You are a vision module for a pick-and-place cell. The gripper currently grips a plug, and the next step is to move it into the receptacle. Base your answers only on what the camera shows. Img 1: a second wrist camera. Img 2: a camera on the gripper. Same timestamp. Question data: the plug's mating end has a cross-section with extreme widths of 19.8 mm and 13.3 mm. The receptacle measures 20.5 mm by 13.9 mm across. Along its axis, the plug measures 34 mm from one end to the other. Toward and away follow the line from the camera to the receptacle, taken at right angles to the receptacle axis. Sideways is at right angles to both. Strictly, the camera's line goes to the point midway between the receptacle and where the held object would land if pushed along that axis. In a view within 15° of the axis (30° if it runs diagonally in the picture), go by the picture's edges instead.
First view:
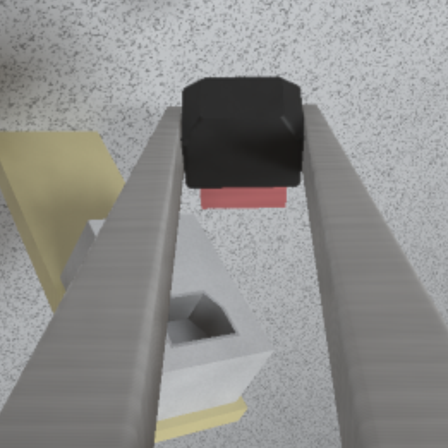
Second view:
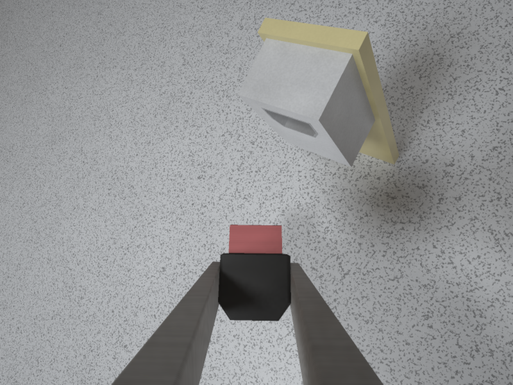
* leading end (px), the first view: [243, 184]
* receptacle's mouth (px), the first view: [193, 317]
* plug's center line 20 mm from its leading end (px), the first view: [242, 136]
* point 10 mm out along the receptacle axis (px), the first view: [209, 293]
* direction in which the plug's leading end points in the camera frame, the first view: [0.01, 0.59, 0.81]
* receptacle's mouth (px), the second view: [292, 123]
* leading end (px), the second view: [256, 228]
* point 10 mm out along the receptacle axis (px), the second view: [280, 146]
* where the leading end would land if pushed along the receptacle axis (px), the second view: [304, 133]
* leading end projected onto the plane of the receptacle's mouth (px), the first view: [173, 299]
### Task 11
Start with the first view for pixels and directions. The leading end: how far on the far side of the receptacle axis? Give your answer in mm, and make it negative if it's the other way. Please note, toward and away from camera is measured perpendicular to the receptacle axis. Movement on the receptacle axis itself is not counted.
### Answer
2
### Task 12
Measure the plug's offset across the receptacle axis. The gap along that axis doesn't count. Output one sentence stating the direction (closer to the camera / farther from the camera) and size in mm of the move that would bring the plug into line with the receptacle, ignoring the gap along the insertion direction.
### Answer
Move it 2 mm closer to the camera.
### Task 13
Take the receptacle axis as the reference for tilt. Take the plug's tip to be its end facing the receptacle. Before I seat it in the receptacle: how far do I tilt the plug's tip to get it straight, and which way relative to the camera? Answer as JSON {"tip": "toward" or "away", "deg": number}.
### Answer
{"tip": "toward", "deg": 28}
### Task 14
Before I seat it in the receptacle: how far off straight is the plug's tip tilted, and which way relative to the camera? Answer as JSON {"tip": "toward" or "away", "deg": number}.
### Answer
{"tip": "away", "deg": 28}
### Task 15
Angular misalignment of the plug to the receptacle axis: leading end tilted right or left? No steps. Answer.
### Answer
right
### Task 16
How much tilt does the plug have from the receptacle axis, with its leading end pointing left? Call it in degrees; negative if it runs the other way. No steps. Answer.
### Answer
-16
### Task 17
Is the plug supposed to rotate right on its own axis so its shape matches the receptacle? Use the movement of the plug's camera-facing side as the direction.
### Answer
yes
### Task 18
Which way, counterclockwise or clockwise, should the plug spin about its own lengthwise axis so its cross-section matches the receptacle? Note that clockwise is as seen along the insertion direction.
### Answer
counterclockwise
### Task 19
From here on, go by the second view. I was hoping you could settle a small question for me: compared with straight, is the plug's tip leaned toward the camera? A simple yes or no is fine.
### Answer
No
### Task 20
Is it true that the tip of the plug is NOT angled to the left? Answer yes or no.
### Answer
no
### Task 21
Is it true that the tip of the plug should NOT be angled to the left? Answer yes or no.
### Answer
yes
